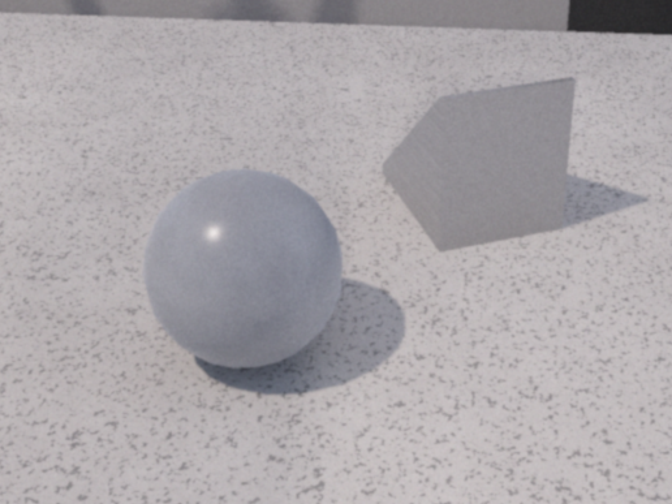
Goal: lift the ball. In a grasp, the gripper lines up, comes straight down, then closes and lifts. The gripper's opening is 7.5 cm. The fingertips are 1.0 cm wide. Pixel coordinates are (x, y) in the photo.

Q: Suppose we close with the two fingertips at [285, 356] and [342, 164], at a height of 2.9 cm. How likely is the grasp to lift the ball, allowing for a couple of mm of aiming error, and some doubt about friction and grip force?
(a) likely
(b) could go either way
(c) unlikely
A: c
